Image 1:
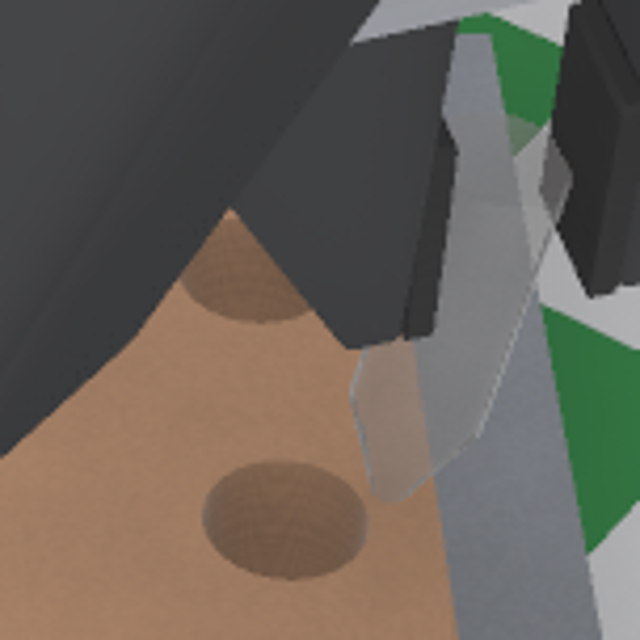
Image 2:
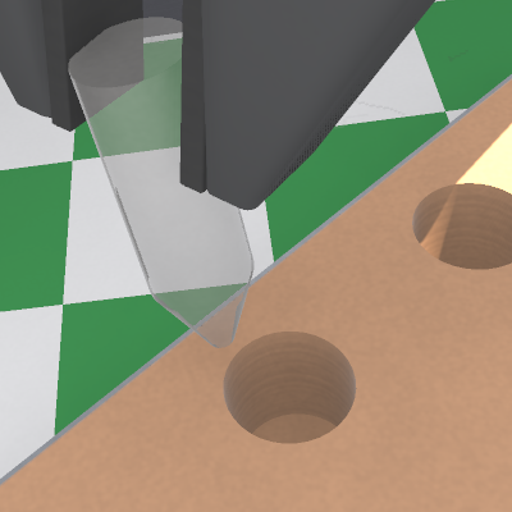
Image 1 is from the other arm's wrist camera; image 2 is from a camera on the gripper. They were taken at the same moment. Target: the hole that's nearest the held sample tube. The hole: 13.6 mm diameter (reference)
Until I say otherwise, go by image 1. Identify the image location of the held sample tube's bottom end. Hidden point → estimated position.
[387, 491]
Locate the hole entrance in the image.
[285, 519]
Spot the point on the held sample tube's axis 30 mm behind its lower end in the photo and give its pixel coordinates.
[481, 219]
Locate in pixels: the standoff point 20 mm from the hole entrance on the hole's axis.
[305, 343]
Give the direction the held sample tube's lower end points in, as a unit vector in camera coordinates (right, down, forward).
[-0.11, 0.69, 0.71]
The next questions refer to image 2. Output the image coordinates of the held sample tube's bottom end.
[221, 338]
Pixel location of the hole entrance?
[288, 384]
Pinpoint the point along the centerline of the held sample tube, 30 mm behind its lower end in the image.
[148, 110]
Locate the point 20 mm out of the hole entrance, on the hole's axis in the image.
[274, 256]
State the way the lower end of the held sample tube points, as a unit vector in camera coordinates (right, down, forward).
[0.25, 0.77, 0.58]
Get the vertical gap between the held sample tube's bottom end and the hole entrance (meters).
0.0017 m
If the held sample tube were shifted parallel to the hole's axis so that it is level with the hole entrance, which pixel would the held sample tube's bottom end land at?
[223, 347]
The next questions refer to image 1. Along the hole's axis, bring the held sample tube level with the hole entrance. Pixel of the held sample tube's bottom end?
[385, 505]
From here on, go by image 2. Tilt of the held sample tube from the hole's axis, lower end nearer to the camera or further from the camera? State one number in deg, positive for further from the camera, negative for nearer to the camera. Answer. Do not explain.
-6
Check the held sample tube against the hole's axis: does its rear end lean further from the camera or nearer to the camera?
further
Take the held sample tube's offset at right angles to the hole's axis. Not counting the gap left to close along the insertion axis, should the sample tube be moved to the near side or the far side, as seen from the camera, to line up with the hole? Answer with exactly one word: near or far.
near
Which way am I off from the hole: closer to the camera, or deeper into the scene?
Deeper into the scene.
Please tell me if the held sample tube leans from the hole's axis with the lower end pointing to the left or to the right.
right
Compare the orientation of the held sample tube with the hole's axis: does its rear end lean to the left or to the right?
left
